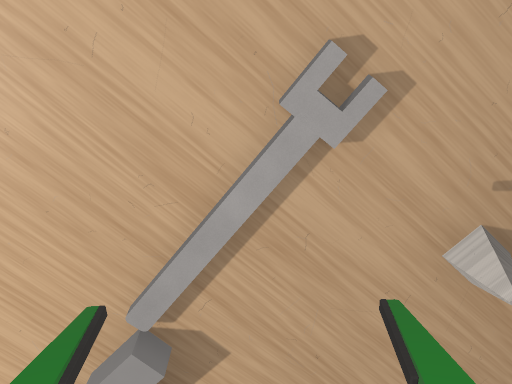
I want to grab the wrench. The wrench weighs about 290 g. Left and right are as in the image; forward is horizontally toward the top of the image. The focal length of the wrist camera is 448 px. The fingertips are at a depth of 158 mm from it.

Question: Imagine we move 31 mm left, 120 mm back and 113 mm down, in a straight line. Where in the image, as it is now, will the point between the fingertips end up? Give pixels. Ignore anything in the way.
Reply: [206, 346]

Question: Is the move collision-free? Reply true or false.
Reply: false
